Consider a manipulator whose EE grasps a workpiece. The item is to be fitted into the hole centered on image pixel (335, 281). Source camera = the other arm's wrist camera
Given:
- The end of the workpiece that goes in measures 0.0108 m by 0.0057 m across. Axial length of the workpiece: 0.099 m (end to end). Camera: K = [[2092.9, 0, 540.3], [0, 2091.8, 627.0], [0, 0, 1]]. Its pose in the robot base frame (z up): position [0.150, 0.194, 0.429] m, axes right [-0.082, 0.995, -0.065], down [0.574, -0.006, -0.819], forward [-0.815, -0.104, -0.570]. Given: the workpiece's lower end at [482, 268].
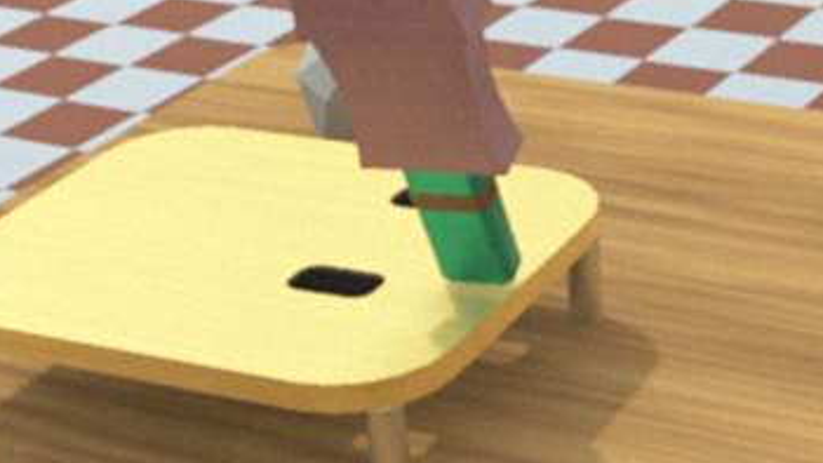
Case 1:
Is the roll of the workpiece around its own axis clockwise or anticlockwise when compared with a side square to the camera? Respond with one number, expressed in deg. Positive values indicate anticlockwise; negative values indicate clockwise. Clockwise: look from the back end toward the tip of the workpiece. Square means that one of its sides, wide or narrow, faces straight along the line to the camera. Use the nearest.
-33
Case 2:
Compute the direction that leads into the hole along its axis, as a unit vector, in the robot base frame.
[0.00, 0.00, -1.00]
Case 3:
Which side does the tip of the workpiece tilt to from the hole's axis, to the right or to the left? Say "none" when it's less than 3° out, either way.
Right
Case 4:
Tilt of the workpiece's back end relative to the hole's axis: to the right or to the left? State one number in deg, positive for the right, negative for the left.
-12
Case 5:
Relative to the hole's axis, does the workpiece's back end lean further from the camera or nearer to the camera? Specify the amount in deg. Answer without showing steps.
Nearer, 18°
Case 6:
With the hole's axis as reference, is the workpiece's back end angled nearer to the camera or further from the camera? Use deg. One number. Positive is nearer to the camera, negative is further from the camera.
+18
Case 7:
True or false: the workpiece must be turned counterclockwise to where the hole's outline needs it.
False
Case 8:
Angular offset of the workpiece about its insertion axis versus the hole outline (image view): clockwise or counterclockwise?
counterclockwise
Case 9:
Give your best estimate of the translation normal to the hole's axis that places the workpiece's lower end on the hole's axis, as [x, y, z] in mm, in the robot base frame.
[-1.0, -19.8, 0.0]
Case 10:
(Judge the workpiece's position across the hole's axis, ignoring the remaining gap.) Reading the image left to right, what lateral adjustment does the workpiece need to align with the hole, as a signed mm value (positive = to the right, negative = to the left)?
-19.3 mm
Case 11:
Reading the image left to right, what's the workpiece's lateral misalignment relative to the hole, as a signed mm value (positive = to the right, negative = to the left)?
+19.3 mm
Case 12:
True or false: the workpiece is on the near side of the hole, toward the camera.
True
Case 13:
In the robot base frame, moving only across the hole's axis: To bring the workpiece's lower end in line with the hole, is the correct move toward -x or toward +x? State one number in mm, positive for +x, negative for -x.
-1.0
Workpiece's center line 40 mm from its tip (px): [395, 23]
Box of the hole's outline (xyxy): [290, 266, 381, 296]
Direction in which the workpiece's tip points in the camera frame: [0.23, 0.57, 0.79]
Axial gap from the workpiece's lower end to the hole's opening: 1.8 mm
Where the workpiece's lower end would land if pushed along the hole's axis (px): [483, 281]
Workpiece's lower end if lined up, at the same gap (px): [334, 268]
